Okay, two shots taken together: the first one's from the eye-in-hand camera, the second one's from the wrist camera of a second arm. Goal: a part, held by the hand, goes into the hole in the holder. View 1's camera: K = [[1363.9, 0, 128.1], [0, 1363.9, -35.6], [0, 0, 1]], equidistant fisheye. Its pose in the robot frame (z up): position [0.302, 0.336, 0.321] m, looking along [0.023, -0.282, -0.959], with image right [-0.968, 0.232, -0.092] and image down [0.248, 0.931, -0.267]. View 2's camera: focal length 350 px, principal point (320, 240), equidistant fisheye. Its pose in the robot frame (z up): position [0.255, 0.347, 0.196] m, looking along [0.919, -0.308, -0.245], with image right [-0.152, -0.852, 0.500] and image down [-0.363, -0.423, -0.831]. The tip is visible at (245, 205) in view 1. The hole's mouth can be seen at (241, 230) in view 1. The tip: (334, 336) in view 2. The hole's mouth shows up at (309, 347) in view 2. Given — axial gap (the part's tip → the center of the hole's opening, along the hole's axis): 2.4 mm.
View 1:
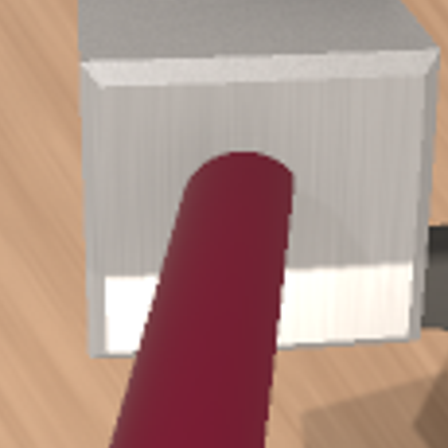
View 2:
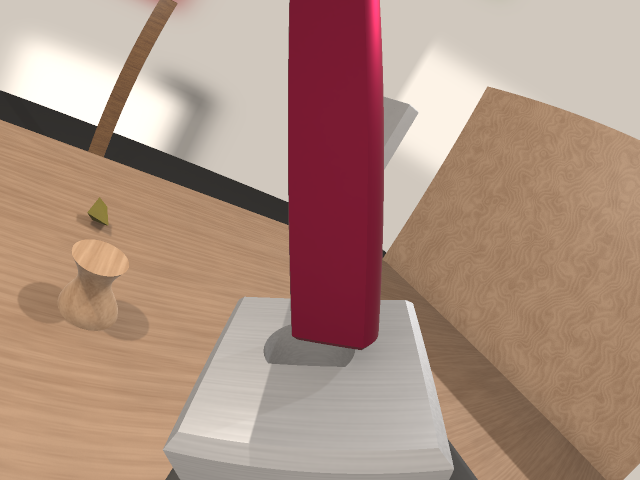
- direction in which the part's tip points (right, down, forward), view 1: [0.15, -0.26, 0.95]
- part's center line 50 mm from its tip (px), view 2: (334, 19)
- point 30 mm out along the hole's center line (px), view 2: (301, 163)
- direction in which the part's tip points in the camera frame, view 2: [0.00, 0.98, 0.18]
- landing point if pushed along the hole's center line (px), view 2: (334, 348)
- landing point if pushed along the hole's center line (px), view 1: (242, 196)

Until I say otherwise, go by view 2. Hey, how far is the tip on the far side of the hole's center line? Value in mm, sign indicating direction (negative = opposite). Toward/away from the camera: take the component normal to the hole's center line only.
-0.4

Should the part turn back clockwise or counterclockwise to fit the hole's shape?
counterclockwise

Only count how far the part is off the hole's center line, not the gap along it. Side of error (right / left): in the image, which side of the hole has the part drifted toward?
Right

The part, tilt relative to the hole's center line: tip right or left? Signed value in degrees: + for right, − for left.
-1

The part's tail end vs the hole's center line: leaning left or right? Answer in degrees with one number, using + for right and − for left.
1

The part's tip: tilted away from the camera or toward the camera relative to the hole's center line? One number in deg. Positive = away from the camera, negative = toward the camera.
-11

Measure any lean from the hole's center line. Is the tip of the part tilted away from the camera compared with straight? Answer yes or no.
no
